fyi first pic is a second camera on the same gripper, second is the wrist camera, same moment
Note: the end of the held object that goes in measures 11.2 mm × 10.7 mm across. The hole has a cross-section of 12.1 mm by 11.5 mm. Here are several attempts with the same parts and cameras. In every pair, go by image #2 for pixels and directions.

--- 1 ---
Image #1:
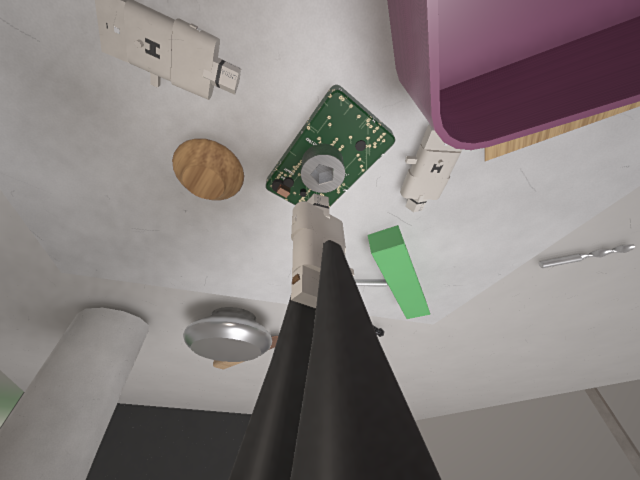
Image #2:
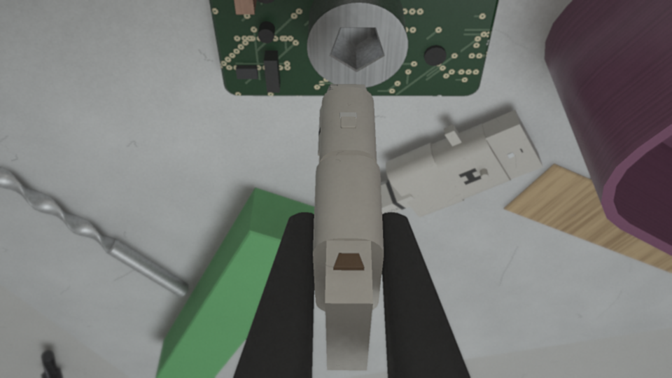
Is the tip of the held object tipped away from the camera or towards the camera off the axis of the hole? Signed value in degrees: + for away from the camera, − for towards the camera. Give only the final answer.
-1
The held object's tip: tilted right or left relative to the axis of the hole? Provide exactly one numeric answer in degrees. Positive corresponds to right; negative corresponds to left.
0
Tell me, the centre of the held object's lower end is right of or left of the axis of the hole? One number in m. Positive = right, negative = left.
-0.0025
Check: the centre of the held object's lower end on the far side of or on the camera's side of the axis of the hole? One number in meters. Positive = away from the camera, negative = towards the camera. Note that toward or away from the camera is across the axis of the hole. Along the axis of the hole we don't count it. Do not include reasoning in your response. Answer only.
-0.0020
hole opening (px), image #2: [357, 48]
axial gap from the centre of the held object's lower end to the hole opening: 0.0215 m

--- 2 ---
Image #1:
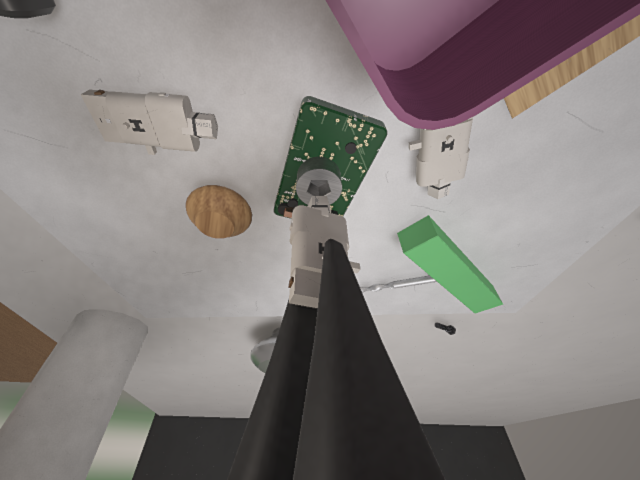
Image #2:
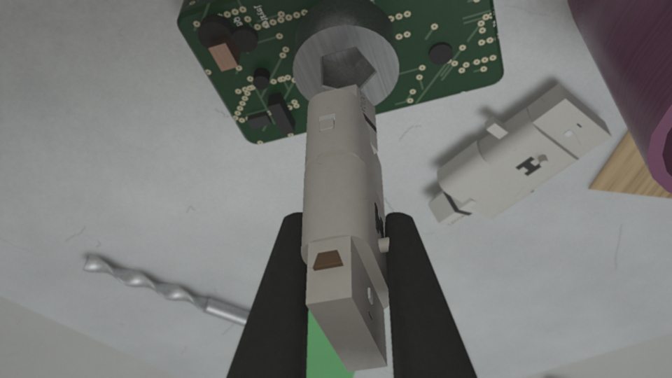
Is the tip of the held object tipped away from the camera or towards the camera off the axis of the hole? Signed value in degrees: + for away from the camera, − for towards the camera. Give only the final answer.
0
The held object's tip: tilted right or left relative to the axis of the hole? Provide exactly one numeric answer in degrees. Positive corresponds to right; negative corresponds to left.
0
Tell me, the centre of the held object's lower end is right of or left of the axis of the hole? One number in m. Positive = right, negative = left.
-0.0001
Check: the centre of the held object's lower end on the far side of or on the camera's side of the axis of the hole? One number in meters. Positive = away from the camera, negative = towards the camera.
0.0000
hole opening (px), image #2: [346, 72]
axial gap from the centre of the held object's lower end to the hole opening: 0.0113 m
